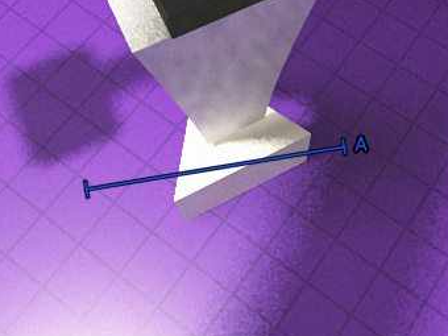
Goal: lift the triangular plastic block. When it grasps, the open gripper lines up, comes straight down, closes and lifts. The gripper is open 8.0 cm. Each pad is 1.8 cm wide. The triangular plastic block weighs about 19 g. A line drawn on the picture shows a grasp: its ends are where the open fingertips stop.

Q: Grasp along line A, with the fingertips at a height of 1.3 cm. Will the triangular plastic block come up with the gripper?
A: Yes
